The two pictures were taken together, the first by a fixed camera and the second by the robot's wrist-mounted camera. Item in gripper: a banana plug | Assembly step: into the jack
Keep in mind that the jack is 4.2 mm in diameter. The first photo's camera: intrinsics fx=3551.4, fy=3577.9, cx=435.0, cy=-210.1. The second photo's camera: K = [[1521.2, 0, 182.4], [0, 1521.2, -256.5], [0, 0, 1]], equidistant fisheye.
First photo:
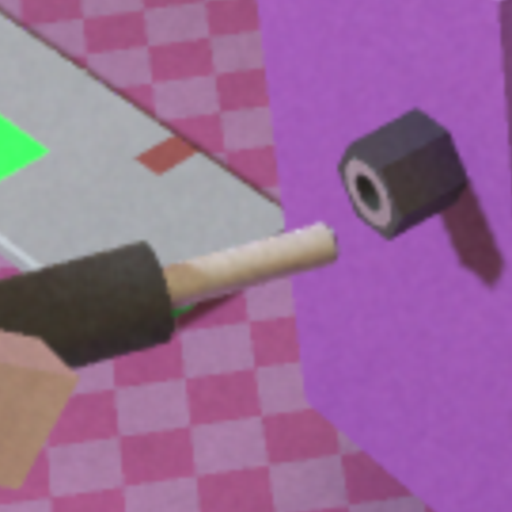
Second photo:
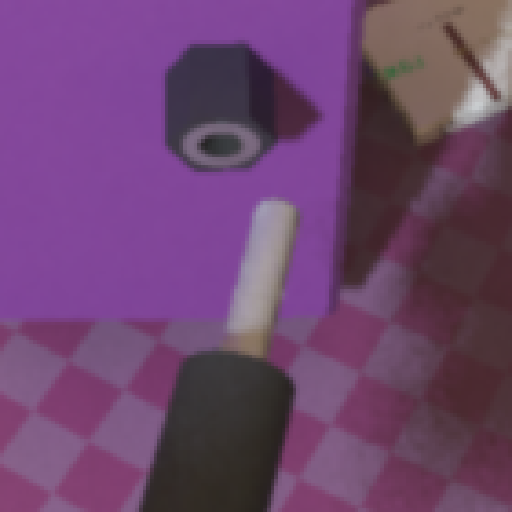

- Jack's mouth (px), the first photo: (368, 192)
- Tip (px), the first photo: (333, 242)
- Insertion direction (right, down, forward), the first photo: [0.78, -0.38, 0.49]
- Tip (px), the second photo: (279, 208)
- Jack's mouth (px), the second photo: (220, 144)
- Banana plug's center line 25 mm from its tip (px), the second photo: (218, 456)
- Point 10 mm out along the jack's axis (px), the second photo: (222, 239)
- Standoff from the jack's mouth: 8 mm
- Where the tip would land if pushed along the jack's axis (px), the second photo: (276, 134)
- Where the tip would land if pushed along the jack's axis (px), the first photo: (399, 205)
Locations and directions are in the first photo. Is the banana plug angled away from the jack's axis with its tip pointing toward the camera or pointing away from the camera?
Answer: Toward
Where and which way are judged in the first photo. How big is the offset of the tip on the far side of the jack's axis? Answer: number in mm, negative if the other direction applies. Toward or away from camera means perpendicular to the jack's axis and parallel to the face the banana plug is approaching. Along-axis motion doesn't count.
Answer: -5
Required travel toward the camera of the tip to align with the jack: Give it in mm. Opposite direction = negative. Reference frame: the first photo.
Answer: -5
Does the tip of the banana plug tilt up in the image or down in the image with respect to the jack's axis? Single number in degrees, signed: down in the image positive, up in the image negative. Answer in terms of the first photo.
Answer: 13
